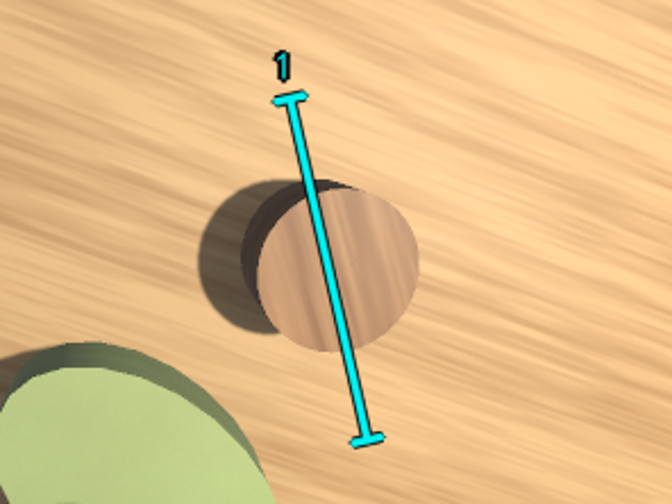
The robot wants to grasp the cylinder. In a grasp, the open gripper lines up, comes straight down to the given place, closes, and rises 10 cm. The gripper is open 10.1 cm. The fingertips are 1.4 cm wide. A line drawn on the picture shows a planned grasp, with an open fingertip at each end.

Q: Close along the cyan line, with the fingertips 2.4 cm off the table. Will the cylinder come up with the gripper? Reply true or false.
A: true
